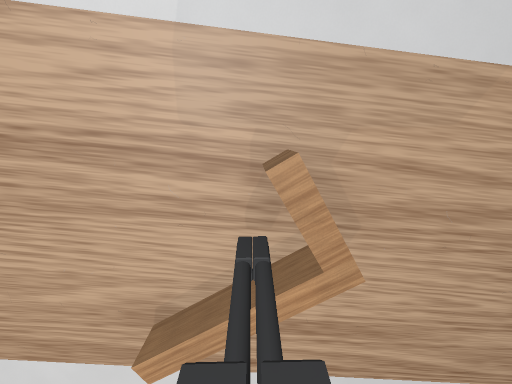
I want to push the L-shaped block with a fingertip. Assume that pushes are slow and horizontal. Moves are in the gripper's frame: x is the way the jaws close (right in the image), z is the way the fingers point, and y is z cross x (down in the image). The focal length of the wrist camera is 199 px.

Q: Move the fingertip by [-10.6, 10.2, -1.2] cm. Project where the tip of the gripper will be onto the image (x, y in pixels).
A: [101, 379]

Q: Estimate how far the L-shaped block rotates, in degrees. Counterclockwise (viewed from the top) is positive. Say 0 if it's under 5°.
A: 0
